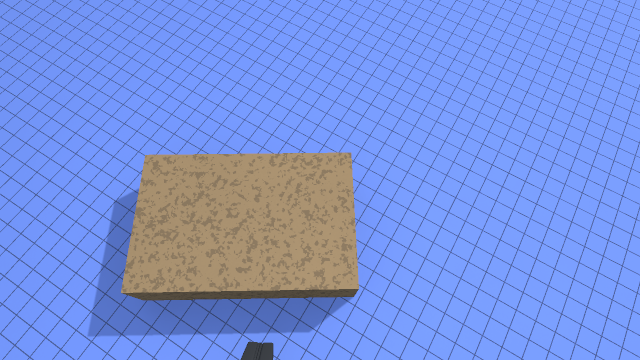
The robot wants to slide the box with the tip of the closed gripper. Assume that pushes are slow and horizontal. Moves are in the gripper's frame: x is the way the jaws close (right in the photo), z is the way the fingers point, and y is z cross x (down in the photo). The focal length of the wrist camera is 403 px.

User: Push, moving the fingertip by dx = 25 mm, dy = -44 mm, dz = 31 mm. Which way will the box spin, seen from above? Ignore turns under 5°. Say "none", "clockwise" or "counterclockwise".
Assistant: counterclockwise

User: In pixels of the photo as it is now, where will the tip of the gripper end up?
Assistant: (326, 228)

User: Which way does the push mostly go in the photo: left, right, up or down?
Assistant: up
